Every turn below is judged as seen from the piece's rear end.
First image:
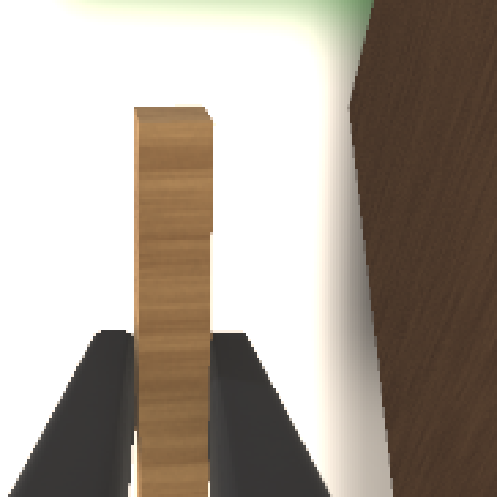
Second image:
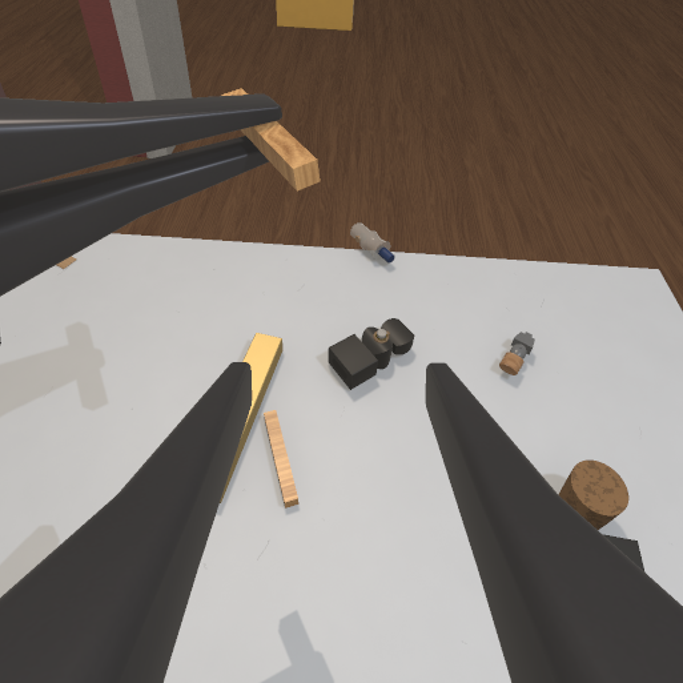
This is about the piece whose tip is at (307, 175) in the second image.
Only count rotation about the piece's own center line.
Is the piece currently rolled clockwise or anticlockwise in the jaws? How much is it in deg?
Clockwise, 6°
